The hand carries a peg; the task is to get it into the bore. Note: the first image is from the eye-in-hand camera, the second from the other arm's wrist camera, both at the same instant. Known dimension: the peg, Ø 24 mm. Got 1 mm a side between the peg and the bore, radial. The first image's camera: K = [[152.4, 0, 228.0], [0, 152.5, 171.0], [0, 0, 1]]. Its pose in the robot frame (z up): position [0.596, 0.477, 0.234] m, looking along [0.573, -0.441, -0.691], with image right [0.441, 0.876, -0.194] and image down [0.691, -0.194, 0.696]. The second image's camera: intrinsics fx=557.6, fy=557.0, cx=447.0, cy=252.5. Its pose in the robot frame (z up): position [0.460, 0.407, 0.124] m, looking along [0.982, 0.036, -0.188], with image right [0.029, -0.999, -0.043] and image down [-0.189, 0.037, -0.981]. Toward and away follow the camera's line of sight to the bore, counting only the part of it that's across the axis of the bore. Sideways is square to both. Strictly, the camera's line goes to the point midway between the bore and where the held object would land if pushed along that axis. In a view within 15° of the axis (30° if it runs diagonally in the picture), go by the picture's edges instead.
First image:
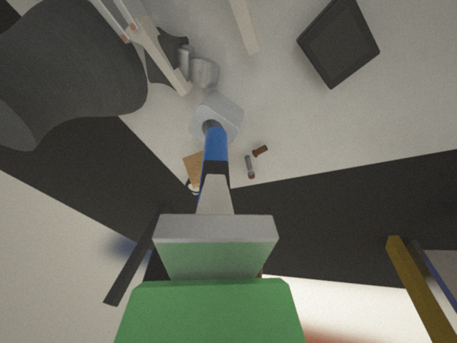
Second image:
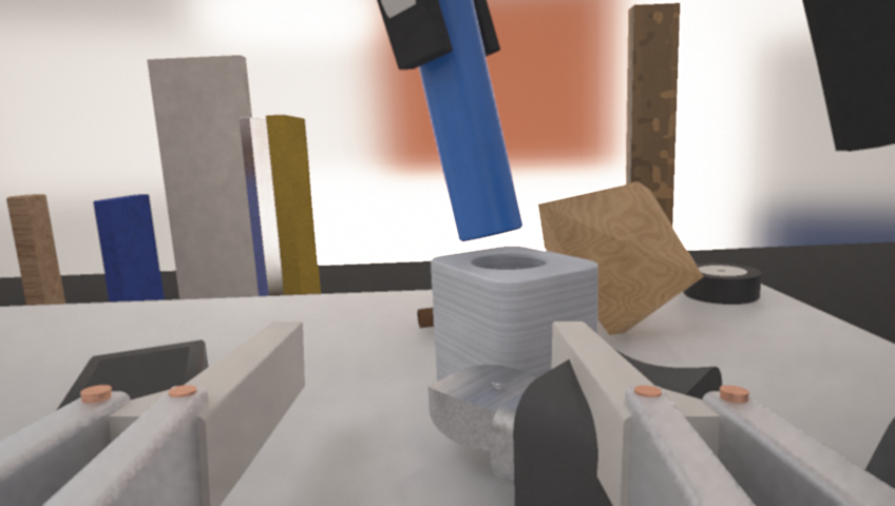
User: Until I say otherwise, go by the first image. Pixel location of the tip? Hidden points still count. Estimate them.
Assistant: (216, 135)
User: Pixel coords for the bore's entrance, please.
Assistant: (212, 130)
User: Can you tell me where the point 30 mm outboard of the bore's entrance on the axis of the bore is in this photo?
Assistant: (204, 145)
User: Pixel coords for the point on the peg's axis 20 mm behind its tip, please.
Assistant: (216, 146)
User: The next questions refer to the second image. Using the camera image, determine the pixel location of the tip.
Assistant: (491, 235)
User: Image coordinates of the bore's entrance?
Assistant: (509, 261)
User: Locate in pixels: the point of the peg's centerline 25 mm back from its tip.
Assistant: (476, 168)
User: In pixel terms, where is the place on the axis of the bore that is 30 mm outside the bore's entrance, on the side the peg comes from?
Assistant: (507, 176)
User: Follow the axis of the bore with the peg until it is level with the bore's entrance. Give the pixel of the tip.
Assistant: (492, 259)
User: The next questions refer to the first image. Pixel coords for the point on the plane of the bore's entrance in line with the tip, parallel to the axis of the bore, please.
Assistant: (218, 131)
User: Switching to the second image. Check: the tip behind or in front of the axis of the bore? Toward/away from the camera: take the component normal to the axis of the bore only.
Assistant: Behind
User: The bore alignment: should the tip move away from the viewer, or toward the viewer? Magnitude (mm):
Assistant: 3.4 mm toward
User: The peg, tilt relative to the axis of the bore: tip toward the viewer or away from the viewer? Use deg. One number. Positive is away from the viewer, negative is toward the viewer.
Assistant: -7
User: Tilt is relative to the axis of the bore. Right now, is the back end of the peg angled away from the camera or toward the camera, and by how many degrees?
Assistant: Away from the camera, 7 degrees
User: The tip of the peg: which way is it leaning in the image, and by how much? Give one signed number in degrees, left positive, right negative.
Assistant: -11°
